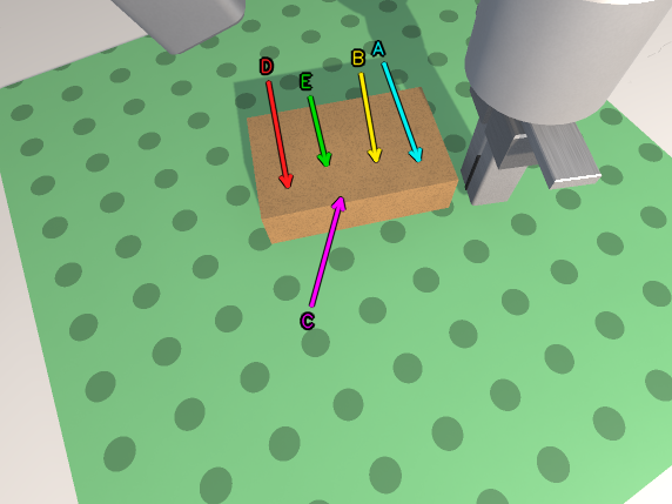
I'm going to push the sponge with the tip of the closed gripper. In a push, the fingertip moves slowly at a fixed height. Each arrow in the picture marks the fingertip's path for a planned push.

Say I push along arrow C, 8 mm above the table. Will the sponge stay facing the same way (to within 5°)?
Yes

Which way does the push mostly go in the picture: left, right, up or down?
up

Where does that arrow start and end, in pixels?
From (311, 305) to (340, 199)
